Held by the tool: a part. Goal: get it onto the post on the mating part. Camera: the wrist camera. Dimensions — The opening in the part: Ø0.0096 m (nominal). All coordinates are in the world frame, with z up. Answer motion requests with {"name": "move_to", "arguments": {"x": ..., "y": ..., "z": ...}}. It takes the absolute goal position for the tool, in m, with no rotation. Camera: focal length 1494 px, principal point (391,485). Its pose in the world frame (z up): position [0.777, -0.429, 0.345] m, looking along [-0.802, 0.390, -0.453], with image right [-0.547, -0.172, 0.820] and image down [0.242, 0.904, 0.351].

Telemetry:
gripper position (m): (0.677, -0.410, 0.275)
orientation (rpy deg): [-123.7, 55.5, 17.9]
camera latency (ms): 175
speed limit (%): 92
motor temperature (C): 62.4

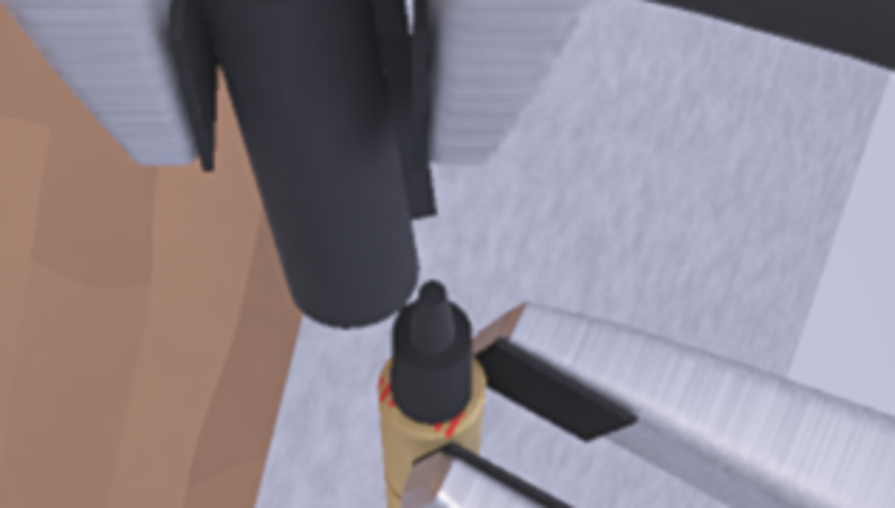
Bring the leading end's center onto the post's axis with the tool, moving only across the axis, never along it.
{"name": "move_to", "arguments": {"x": 0.674, "y": -0.410, "z": 0.282}}
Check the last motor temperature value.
62.4 C
